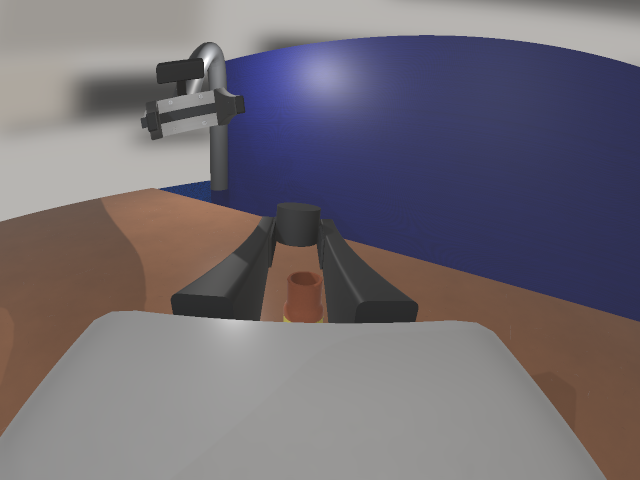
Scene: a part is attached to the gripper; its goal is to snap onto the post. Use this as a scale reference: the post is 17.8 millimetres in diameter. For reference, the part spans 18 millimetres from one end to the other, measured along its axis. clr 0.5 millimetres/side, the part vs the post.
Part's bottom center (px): x=296, y=240
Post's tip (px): x=305, y=278
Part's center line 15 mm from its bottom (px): x=298, y=211
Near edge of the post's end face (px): x=304, y=286
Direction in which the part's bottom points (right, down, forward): [-0.10, 0.96, 0.27]
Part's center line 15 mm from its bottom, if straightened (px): x=297, y=211
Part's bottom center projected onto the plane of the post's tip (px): x=295, y=268

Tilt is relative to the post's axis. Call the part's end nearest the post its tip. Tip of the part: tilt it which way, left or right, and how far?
3° to the right

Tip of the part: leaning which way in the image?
Left

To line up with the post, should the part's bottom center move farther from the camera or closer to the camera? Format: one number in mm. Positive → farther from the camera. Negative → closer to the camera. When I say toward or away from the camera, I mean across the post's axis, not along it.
-11.4

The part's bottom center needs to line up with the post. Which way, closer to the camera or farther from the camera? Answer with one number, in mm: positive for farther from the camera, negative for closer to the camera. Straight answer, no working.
-11.4

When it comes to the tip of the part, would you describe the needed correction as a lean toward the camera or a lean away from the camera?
Away

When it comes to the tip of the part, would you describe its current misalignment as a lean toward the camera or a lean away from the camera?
Toward
